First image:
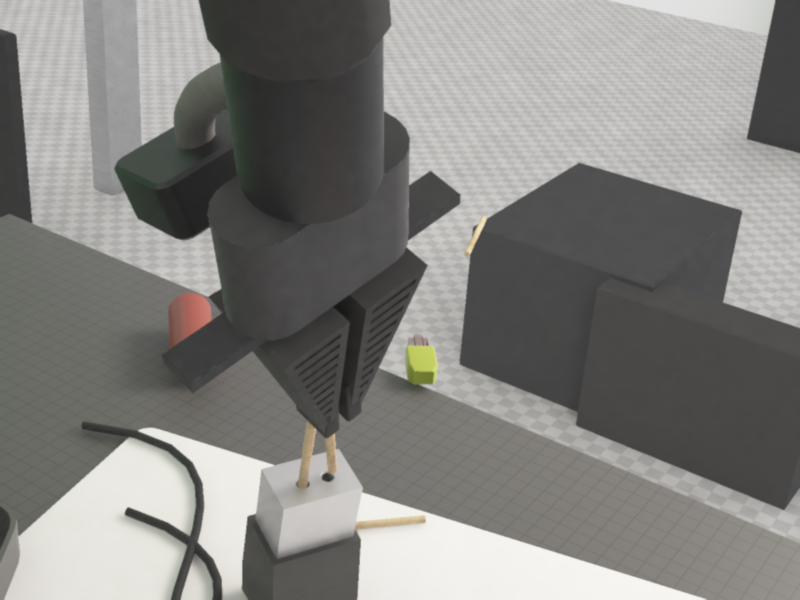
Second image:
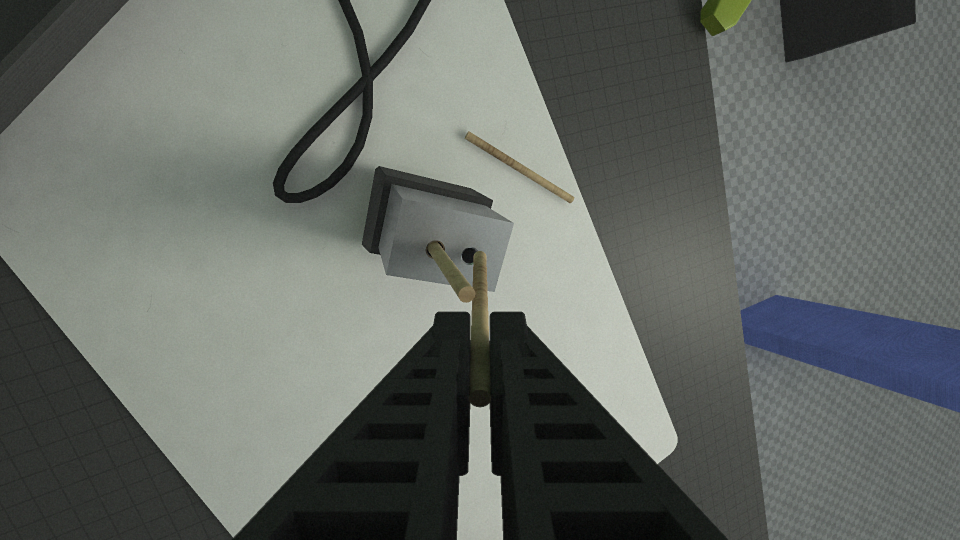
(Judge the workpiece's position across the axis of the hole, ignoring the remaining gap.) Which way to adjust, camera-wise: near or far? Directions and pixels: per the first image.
Near.

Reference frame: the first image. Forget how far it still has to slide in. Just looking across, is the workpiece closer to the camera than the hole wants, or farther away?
farther away

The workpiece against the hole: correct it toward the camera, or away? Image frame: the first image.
toward the camera

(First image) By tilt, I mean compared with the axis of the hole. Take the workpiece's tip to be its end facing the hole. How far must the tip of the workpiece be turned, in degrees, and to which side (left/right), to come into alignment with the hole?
7 degrees, left

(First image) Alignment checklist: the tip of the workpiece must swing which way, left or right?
left

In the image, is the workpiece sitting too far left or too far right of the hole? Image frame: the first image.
Right

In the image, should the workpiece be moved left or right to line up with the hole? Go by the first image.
Left

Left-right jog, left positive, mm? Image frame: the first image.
2 mm

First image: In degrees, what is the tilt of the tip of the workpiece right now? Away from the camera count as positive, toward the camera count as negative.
+16°

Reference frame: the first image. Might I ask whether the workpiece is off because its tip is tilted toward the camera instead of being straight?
No

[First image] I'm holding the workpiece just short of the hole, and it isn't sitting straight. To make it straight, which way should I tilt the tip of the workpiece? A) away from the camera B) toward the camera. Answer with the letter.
B
